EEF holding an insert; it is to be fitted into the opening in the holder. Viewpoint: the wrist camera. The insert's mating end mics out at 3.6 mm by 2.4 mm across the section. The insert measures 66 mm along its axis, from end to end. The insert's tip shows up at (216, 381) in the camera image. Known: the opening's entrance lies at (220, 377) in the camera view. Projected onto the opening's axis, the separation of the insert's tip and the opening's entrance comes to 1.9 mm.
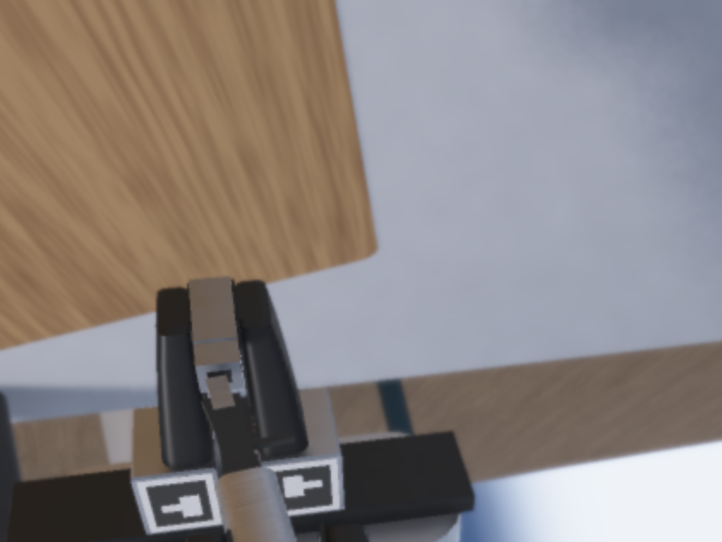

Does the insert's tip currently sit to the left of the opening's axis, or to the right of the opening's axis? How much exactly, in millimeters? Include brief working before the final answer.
Tip at (216, 381), opening at (220, 377)
Gap along the axis ≈ 1.9 mm
Pushed straight in, it lands at (215, 373)
Its miss has a component of 4.1 px left
Scale that way ≈ 5.85 px/mm
Offset = 4.1 / 5.85 = 0.7 mm
Answer: 0.7 mm left

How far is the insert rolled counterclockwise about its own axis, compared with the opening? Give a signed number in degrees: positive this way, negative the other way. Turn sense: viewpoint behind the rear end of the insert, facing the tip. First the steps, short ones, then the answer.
Across its tip, its midline runs from (205, 383) to (226, 379)
Matched to the opening, that would run from (205, 383) to (226, 379)
So it's rolled about 0°
Answer: 0

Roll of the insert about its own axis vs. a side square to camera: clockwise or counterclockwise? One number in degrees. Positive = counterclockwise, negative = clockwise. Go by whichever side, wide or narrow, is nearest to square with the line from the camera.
-4

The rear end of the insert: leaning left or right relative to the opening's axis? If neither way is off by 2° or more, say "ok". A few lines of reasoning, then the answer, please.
Tip at (216, 381)
30 mm back along its center line: (254, 513)
If it were straight, that would be at (229, 518)
The difference has a component of 25.2 px right
At about 6.6 px/mm, that's 25.2 / 6.6 = 3.8 mm
Its rear end leans asin(3.8 / 30) = 7° that way, so its tip points left
Answer: right
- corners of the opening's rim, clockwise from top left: (206, 372), (231, 370), (233, 382), (209, 384)
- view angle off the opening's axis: 43°
